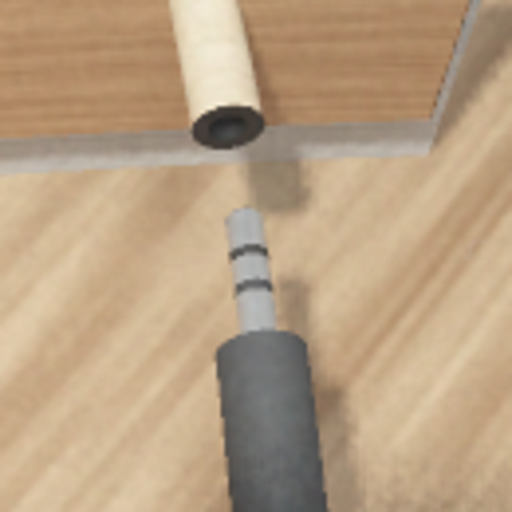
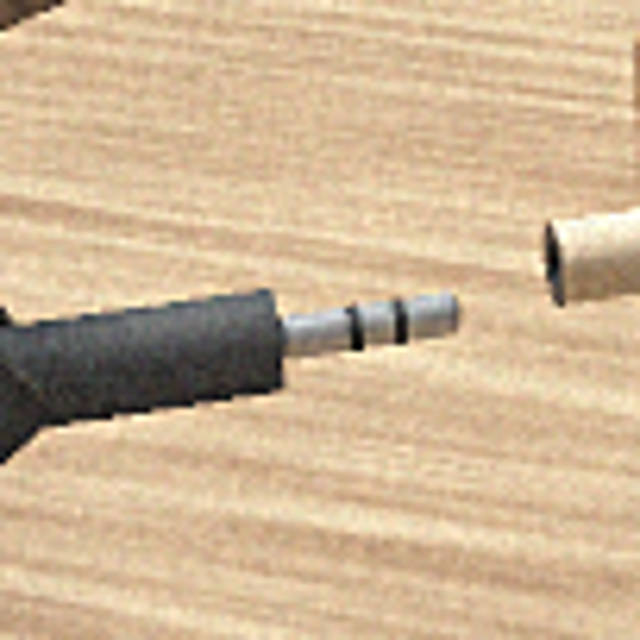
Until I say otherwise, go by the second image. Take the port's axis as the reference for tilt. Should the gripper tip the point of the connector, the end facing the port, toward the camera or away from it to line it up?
Away from it
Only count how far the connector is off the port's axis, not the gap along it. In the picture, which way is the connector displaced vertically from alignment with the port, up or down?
Down
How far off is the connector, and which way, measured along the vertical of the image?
2.5 mm toward the bottom
